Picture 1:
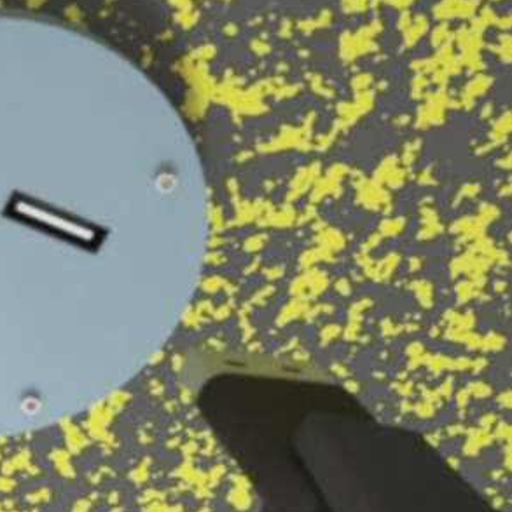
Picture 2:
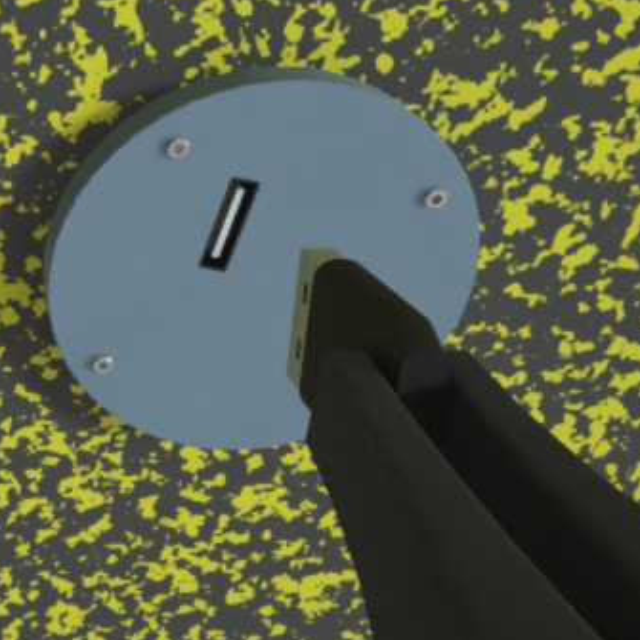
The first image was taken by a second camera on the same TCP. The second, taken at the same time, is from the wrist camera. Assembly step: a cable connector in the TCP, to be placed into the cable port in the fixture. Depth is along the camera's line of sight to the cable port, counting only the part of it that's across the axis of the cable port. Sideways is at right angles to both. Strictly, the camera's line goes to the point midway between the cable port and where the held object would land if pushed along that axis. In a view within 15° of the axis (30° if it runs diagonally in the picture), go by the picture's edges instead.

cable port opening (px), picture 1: (55, 222)
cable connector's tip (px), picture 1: (244, 366)
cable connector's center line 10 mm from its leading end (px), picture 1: (277, 405)
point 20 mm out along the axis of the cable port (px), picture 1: (72, 263)
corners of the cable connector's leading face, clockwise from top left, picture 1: (187, 345), (313, 359), (299, 386), (175, 373)
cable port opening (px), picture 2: (228, 225)
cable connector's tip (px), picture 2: (308, 312)
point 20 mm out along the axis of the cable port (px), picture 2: (254, 270)
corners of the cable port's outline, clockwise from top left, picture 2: (233, 179), (257, 184), (224, 269), (200, 265)
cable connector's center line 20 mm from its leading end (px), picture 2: (363, 368)
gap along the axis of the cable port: 0.0632 m
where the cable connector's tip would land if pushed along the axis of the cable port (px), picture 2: (209, 154)
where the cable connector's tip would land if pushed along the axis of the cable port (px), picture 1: (144, 210)
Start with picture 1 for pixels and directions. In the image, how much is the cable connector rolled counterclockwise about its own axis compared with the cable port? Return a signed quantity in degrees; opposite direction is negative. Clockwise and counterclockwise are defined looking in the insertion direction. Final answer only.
12
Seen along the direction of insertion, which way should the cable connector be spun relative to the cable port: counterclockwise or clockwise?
It should be spun clockwise.
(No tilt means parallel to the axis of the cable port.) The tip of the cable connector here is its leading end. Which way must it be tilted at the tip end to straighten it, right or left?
right
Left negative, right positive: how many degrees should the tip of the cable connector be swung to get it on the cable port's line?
6°
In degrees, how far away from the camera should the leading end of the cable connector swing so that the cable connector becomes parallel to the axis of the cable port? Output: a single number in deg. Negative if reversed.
7
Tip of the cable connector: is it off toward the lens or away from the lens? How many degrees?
Toward the lens, 7°
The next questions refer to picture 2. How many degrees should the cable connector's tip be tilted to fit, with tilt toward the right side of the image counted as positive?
6°
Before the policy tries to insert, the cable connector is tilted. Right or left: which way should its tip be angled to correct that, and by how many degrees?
Right, 6 degrees
